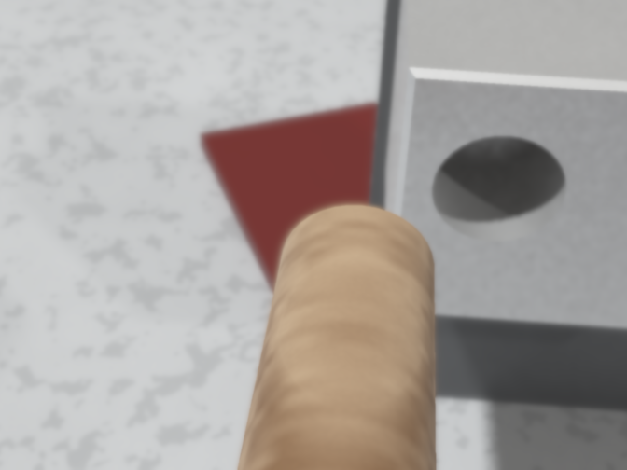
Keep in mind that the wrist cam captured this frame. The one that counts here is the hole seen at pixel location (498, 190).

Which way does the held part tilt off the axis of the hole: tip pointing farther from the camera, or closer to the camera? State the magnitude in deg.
Farther, 2 degrees
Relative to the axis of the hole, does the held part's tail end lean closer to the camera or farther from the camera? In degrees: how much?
Closer, 2 degrees
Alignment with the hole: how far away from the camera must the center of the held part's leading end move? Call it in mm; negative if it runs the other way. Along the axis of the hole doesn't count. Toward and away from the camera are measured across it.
10.7
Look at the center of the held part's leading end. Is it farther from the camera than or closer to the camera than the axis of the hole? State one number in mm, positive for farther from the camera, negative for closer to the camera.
-10.7
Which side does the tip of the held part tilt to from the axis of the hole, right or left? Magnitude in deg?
Right, 2 degrees
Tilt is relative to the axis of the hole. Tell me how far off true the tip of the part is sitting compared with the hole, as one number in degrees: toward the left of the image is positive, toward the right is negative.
-2°
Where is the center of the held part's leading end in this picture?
(357, 266)
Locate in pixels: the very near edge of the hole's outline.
(498, 136)
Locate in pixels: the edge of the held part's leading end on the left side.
(281, 268)
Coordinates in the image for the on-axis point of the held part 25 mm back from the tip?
(341, 424)
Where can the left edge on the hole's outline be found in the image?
(432, 193)
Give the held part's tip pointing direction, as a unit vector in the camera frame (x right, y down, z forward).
[0.09, -0.51, 0.86]
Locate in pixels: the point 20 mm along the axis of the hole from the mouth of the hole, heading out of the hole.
(512, 280)
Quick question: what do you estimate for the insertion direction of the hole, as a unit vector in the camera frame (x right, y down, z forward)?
[0.06, -0.54, 0.84]
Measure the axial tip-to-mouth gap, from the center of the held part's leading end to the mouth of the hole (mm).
28.1 mm
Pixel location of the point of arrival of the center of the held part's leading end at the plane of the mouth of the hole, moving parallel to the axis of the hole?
(363, 140)
